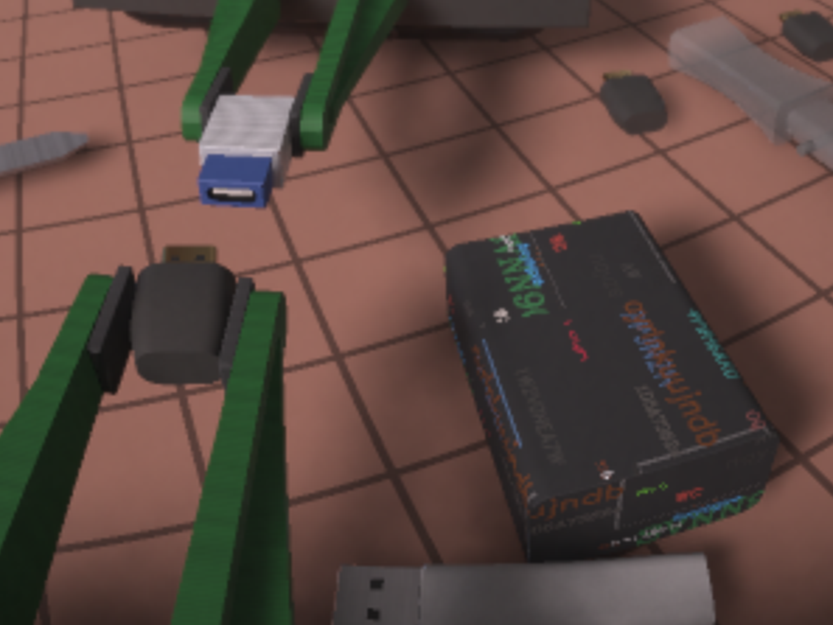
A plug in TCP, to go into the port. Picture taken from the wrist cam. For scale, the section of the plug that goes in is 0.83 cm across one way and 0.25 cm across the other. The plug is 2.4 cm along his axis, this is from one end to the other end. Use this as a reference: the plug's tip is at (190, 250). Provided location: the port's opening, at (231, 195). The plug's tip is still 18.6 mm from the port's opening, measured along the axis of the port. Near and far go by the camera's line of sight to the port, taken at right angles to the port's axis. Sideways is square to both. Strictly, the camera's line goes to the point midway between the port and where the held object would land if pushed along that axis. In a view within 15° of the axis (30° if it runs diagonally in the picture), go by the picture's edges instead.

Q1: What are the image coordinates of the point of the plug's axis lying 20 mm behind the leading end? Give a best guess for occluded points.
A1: (182, 344)

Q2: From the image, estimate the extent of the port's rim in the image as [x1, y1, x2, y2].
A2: [206, 187, 257, 202]

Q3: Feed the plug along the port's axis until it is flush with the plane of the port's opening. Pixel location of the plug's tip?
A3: (216, 179)

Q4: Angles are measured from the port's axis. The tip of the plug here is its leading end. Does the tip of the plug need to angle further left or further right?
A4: Further right

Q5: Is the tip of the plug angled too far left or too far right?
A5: Too far left

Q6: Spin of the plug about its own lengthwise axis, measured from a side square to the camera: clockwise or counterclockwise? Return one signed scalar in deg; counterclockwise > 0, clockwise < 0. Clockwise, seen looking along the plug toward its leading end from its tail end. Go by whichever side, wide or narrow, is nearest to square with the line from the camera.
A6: 11.1

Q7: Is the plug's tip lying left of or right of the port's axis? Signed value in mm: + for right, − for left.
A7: -3

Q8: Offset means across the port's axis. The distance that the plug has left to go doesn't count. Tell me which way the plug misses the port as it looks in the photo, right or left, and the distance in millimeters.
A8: Left, 3 millimeters

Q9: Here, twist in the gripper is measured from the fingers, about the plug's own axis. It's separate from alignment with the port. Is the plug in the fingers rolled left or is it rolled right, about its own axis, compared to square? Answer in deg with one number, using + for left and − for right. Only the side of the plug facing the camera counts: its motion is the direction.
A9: 0.0

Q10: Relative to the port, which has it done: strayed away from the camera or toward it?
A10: toward

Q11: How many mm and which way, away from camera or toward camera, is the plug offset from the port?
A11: 2 mm toward the camera.
